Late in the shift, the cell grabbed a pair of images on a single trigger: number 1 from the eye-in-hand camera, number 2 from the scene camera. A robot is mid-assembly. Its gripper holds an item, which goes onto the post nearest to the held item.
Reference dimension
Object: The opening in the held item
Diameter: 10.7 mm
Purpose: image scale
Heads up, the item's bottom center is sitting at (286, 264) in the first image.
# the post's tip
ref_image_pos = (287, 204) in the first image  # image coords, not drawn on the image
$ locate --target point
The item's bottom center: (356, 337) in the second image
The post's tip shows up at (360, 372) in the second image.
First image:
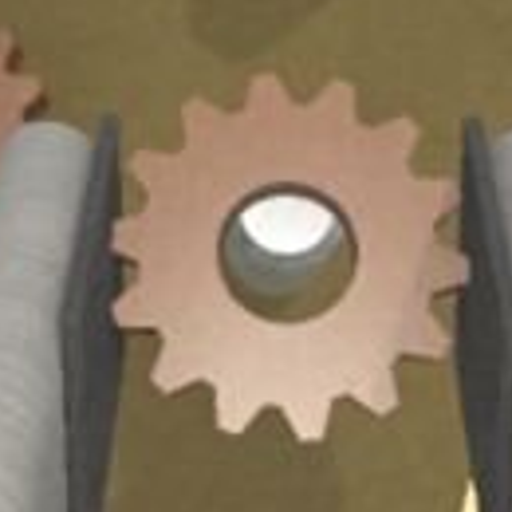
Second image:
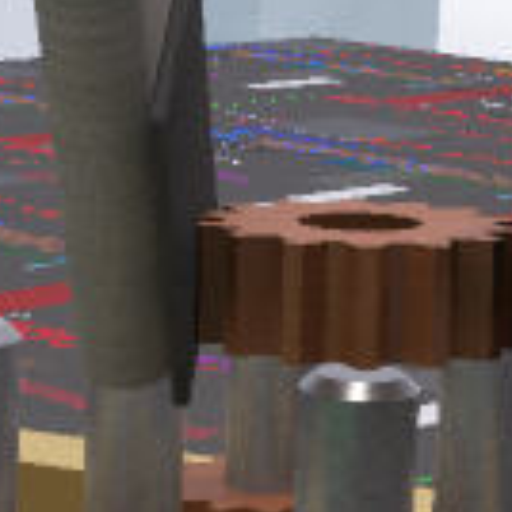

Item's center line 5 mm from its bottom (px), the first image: (286, 258)
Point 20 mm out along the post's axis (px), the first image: (293, 177)
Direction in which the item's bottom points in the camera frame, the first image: [0.02, 0.24, 0.97]
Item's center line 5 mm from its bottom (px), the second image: (357, 279)
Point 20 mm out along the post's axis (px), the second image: (371, 142)
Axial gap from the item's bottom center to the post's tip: 4 mm
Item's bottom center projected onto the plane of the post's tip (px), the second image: (354, 385)
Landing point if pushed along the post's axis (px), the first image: (285, 267)
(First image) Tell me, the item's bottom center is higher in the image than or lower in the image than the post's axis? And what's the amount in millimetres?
5 mm lower
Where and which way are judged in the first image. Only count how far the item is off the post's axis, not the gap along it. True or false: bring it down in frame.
False
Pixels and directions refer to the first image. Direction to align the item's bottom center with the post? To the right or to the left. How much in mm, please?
0 mm
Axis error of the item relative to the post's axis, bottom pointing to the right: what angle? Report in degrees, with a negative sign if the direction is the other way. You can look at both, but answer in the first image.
1
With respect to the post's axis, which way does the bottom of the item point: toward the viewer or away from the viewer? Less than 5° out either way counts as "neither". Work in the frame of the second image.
neither
